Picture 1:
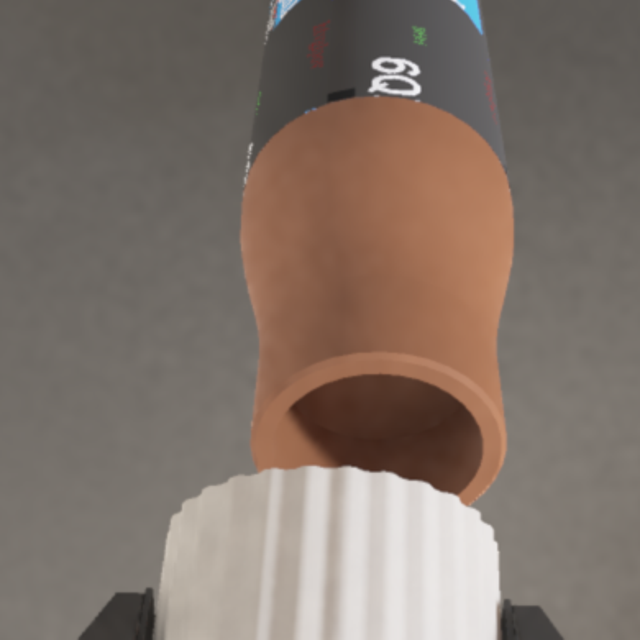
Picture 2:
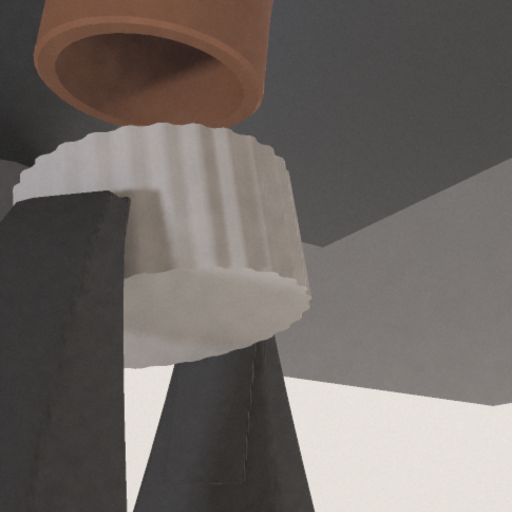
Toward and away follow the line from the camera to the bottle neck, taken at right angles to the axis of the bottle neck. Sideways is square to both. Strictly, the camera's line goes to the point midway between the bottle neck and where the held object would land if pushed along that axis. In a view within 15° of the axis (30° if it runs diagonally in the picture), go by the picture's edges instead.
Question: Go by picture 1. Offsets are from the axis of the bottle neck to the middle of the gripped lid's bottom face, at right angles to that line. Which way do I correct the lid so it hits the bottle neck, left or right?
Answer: right
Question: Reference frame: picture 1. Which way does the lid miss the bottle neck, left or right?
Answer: left
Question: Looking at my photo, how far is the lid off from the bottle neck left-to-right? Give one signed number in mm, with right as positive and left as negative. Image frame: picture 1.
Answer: -5.0 mm
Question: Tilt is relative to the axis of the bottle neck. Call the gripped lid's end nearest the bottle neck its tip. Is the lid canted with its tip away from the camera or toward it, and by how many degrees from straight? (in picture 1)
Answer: Tip toward the camera, 13°
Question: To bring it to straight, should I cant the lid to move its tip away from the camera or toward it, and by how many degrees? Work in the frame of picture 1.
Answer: Tip away from the camera, 13°
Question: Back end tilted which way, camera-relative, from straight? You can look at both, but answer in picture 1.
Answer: Away from the camera.
